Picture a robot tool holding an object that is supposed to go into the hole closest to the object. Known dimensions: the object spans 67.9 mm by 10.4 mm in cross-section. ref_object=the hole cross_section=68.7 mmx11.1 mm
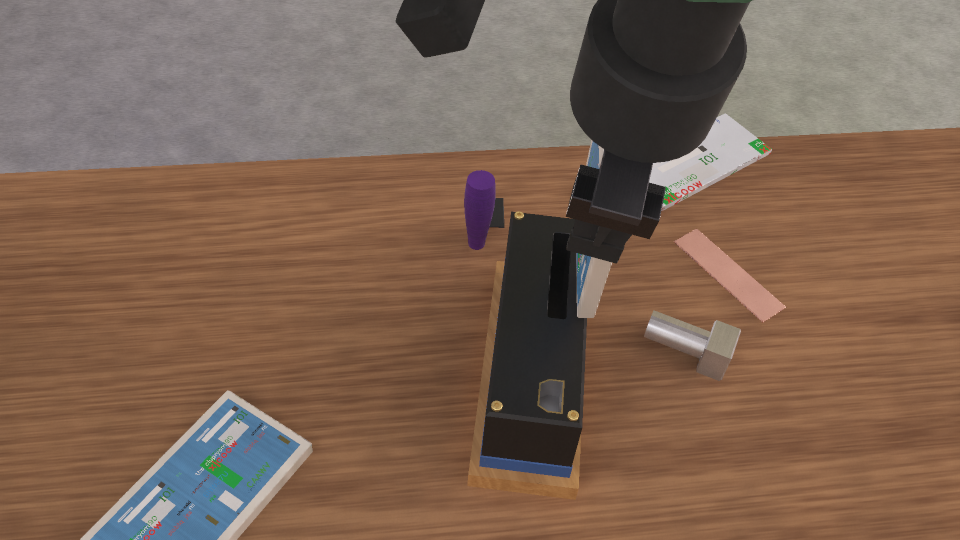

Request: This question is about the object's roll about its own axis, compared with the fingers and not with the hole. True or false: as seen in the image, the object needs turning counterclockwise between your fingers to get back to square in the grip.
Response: False
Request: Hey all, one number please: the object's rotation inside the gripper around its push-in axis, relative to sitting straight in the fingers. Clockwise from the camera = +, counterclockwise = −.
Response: -13°
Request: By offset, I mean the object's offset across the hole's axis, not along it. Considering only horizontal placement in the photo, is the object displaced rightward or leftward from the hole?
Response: It's displaced rightward.
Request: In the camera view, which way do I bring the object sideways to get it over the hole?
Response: To the left
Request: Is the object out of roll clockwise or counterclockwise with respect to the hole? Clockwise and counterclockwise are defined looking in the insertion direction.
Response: counterclockwise
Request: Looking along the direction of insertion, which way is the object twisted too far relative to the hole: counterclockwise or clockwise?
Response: counterclockwise
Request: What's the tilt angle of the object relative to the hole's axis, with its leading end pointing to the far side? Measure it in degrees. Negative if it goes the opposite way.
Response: 17
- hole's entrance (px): [559, 273]
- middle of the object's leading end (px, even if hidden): [584, 266]
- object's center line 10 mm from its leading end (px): [586, 259]
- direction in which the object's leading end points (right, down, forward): [0.01, 0.40, 0.92]
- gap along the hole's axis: 10.1 mm
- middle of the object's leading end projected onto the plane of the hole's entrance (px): [582, 276]
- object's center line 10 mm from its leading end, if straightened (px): [586, 255]
